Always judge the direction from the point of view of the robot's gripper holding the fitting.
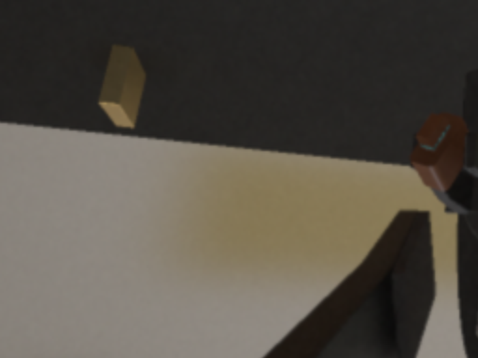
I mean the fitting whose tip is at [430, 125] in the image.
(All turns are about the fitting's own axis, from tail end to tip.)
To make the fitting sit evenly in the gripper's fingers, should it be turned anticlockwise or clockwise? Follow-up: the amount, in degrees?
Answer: Clockwise, 18.6°
